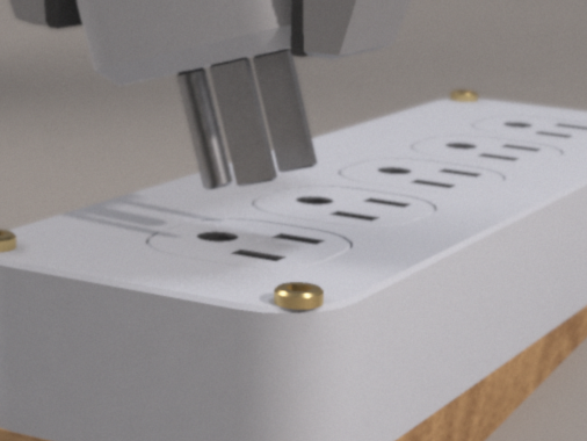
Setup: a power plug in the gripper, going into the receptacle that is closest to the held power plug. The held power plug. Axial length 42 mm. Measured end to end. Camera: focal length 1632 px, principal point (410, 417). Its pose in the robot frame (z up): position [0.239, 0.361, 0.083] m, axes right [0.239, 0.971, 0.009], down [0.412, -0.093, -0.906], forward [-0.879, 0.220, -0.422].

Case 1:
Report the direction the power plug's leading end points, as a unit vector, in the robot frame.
[0.25, 0.17, -0.95]
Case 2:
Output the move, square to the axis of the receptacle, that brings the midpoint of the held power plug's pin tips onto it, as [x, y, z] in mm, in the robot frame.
[0.1, 0.1, 0.0]
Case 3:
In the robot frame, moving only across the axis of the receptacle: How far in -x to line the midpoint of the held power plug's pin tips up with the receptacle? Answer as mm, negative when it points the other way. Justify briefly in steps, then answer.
Move right ≈ 0.1 mm, along [0.16, 0.99, -0.05]
Move away from the camera ≈ -0.1 mm, along [-0.98, 0.15, -0.08]
x: 0.1 × 0.16 + -0.1 × -0.98 = 0.1 mm
=> -0.1
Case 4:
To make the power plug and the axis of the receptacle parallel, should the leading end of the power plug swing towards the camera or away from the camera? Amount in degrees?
away, 8 degrees
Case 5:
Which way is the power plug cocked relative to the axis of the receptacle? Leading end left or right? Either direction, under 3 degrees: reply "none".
right
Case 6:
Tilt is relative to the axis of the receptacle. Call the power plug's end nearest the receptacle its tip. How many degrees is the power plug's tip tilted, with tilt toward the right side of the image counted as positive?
14°
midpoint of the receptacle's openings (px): (250, 242)
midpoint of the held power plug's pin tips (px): (250, 181)
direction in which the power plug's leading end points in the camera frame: [0.21, 0.95, 0.22]
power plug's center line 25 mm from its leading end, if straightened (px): (253, 15)
